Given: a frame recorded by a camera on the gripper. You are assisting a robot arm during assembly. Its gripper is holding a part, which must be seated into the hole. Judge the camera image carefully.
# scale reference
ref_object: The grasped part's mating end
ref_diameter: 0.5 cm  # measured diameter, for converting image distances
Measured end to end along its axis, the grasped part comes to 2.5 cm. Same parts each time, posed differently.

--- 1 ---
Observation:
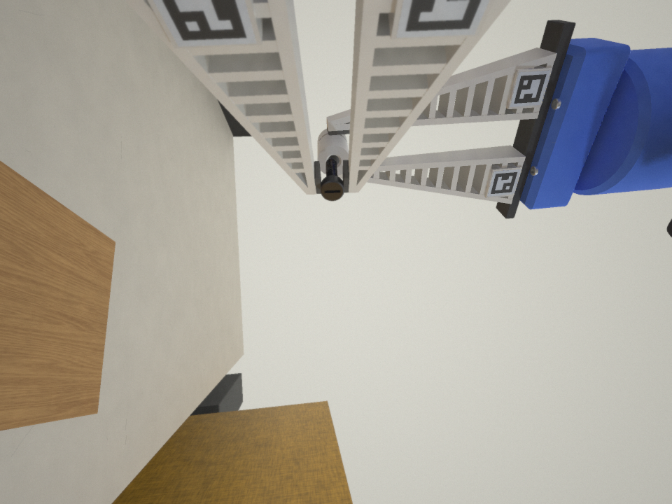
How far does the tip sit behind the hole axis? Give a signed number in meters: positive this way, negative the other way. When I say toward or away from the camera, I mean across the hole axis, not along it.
-0.0012
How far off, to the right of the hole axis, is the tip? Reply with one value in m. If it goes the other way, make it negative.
-0.0011
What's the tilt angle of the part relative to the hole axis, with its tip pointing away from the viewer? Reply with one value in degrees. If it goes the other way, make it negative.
-2
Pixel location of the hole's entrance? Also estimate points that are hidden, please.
[333, 161]
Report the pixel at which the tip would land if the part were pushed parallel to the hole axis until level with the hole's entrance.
[331, 159]

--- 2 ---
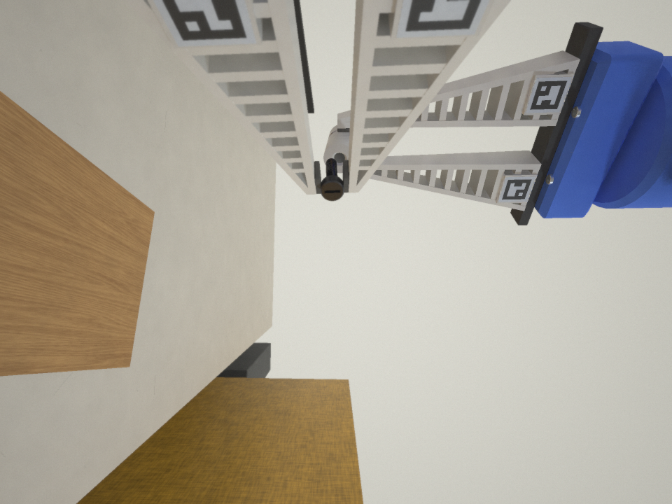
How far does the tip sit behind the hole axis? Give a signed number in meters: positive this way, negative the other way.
-0.0018
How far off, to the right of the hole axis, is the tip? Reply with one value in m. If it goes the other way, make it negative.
-0.0032
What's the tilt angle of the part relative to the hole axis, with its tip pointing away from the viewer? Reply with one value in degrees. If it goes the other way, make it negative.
3
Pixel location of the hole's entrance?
[339, 158]
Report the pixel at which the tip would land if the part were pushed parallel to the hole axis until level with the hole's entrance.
[333, 153]

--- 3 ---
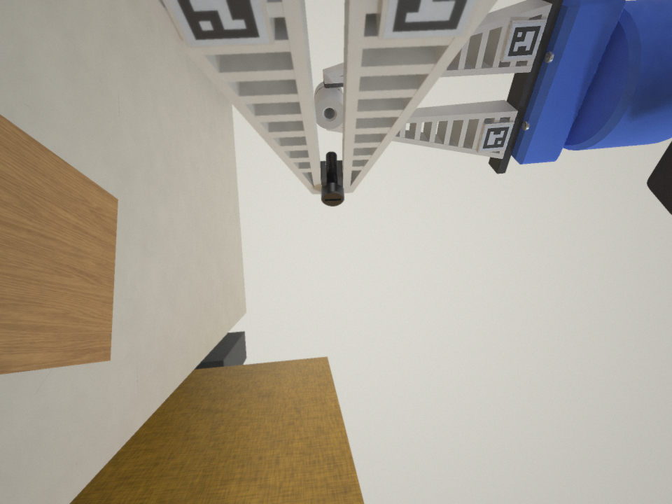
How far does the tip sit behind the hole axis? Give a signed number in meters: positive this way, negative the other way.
0.0075
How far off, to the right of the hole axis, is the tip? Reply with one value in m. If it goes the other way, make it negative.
0.0001
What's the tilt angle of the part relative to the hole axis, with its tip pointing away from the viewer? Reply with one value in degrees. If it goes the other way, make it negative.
-15
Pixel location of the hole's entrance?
[329, 114]
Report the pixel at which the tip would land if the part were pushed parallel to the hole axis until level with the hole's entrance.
[330, 129]

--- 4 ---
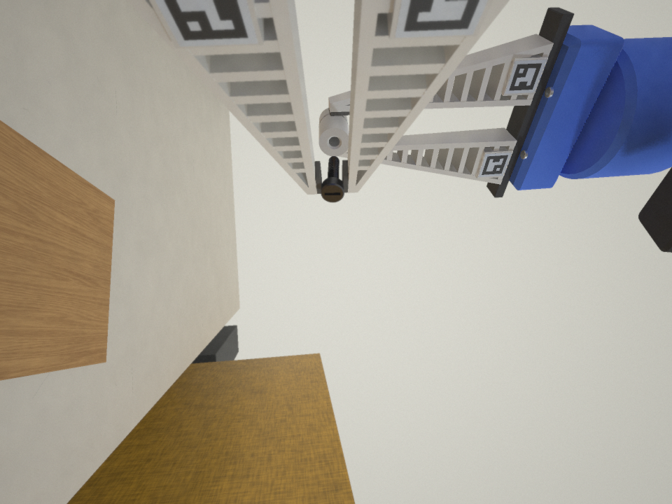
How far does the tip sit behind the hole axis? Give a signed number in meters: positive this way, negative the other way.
-0.0011
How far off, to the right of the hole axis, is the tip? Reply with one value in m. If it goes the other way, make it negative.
-0.0006
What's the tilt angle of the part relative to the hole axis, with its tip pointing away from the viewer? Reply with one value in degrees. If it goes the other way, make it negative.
0
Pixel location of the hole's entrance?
[334, 142]
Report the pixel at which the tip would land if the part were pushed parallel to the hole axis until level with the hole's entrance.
[333, 140]

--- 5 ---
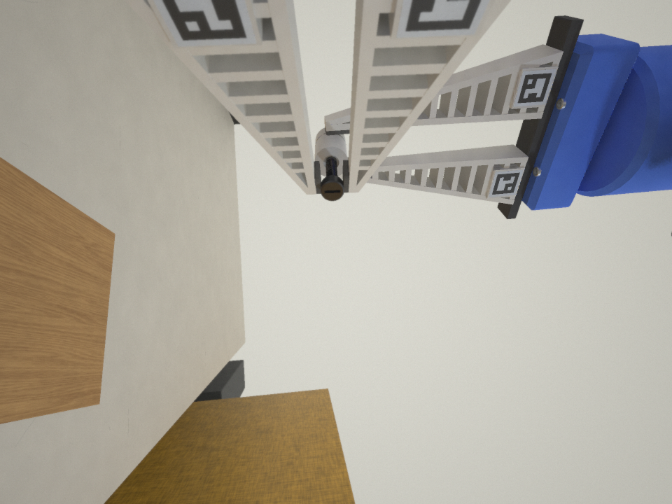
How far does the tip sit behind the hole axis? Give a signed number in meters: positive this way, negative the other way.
0.0000
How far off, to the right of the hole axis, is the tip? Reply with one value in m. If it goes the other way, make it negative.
0.0000
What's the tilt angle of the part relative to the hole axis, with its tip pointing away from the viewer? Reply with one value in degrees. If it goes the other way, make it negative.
0
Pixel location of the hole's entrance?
[331, 162]
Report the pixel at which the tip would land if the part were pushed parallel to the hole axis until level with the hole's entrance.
[331, 162]

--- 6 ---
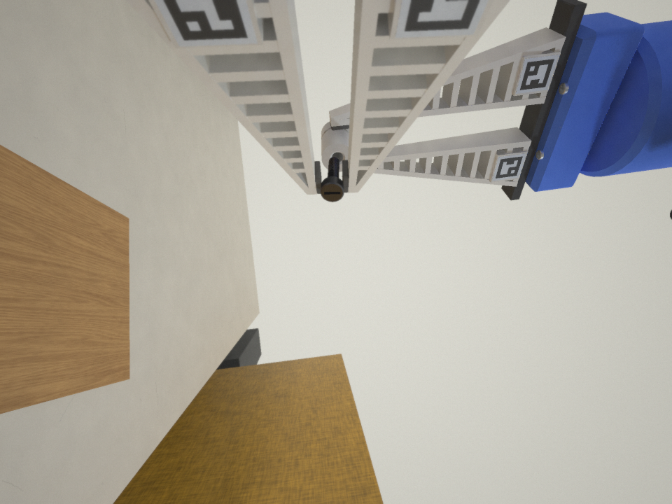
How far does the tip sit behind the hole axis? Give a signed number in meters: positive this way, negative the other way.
-0.0027
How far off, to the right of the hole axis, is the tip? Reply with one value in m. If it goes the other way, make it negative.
-0.0017
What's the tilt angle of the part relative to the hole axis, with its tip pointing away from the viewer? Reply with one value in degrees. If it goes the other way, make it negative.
2
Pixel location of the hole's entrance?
[337, 158]
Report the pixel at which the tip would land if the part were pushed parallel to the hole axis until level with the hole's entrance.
[333, 153]

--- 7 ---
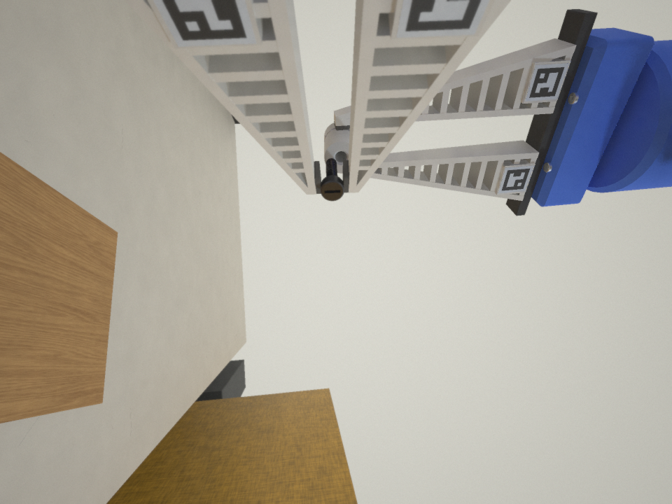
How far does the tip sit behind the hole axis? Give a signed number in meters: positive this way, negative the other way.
0.0021
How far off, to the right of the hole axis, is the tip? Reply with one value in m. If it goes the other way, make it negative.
-0.0046
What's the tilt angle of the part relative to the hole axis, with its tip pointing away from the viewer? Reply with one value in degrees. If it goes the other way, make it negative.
0
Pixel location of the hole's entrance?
[341, 157]
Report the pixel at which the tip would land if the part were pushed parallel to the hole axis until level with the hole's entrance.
[331, 162]

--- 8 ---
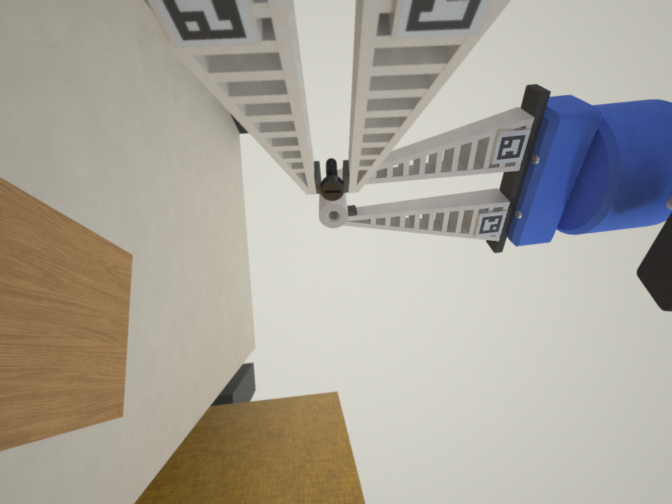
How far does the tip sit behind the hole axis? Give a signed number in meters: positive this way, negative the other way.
-0.0321
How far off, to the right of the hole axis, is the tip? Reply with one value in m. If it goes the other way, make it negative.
0.0000
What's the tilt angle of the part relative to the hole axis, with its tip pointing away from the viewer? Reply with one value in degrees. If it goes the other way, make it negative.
0
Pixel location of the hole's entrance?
[333, 216]
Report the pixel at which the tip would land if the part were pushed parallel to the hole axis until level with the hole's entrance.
[331, 158]
